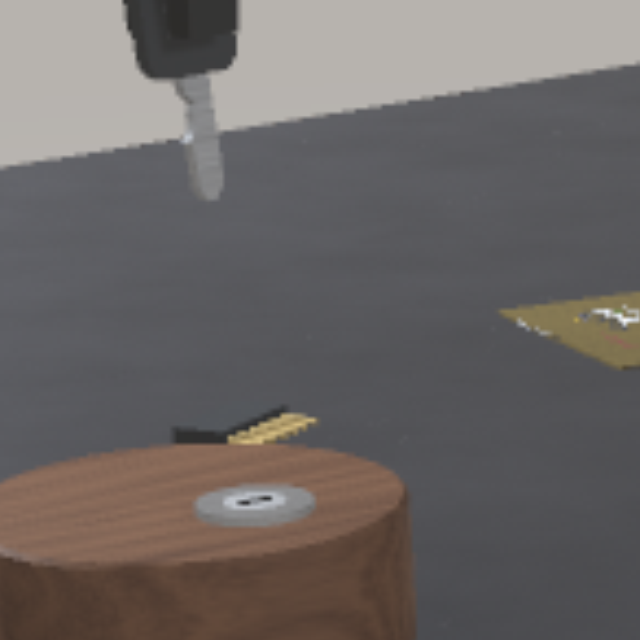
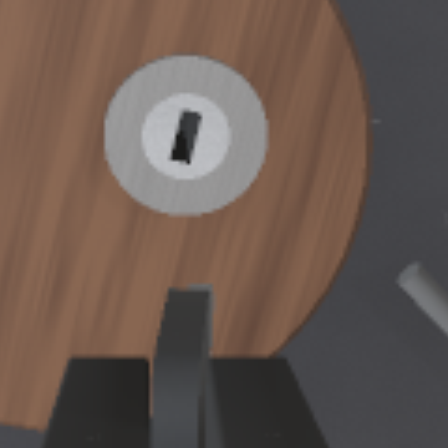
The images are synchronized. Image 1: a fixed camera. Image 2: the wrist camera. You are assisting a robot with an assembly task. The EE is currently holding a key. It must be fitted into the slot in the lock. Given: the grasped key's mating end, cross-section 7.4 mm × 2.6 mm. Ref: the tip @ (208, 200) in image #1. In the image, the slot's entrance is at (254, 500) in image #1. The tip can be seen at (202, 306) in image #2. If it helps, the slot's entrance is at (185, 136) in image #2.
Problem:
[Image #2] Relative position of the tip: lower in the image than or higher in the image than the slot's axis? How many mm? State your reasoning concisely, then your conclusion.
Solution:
Tip at (202, 306), slot at (185, 136)
Gap along the axis ≈ 63.5 mm
Pushed straight in, it lands at (183, 171)
Its miss has a component of 35.0 px down in the image
Scale that way ≈ 6.35 px/mm
Offset = 35.0 / 6.35 = 5.5 mm
Answer: 5.5 mm lower
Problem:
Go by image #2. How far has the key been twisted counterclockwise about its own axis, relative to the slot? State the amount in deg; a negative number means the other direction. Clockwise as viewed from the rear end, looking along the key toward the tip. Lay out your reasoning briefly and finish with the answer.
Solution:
Across its tip, its midline runs from (190, 306) to (213, 307)
Matched to the slot, that would run from (190, 304) to (213, 309)
So it's rolled about 13° counterclockwise
Answer: 13
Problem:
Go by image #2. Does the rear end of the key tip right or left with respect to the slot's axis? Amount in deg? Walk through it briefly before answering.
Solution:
Tip at (202, 306)
30 mm back along its center line: (186, 419)
If it were straight, that would be at (216, 417)
The difference has a component of 30.0 px left
At about 11.25 px/mm, that's 30.0 / 11.25 = 2.7 mm
Its rear end leans asin(2.7 / 30) = 5° that way, so its tip points right
Answer: 5° left
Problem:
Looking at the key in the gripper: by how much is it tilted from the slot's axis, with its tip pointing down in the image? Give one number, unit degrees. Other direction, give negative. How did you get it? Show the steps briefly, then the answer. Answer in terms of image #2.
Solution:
Tip at (202, 306)
30 mm back along its center line: (186, 419)
If it were straight, that would be at (216, 417)
The difference has a component of 1.8 px down in the image
At about 10.3 px/mm, that's 1.8 / 10.3 = 0.2 mm
Its rear end leans asin(0.2 / 30) = 0° that way
Answer: 0
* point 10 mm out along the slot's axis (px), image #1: (250, 454)
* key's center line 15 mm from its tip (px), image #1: (197, 124)
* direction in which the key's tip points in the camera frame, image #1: [0.09, 0.92, 0.37]
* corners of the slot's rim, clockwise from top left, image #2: (181, 109), (202, 114), (189, 164), (169, 159)
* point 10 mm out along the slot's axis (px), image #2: (188, 150)
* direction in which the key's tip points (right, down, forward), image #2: [0.06, -0.40, 0.91]
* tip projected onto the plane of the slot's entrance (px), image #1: (234, 506)
